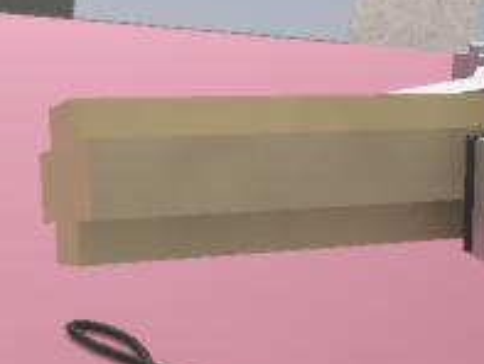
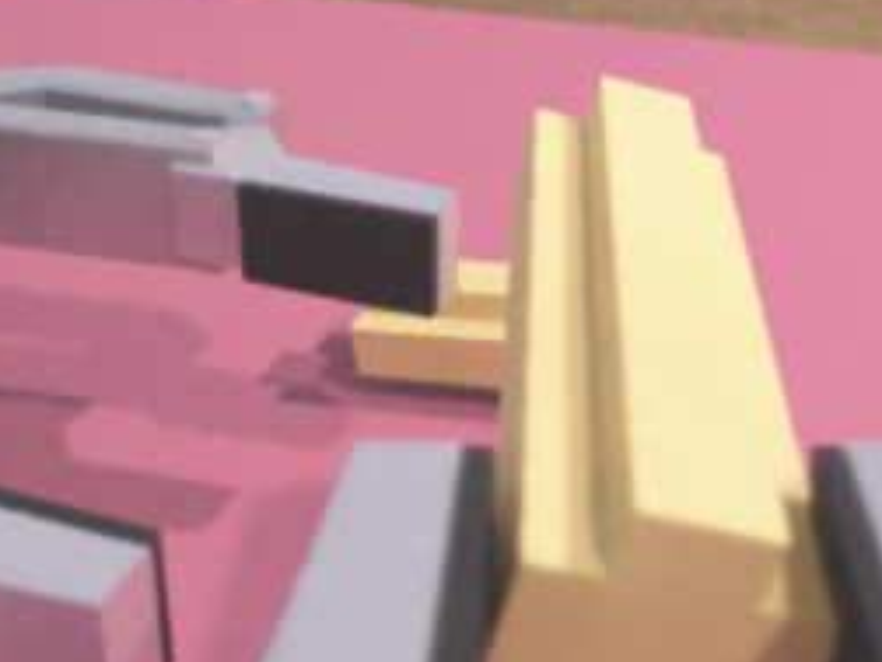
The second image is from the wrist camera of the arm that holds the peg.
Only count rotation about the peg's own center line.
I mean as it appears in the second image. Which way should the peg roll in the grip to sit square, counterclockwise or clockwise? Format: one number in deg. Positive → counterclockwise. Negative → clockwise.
16
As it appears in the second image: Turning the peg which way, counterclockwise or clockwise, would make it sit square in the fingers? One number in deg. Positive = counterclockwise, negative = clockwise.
16
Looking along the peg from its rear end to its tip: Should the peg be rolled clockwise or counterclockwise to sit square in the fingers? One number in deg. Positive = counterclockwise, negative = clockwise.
16
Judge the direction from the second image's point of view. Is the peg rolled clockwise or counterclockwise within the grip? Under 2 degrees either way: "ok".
Clockwise
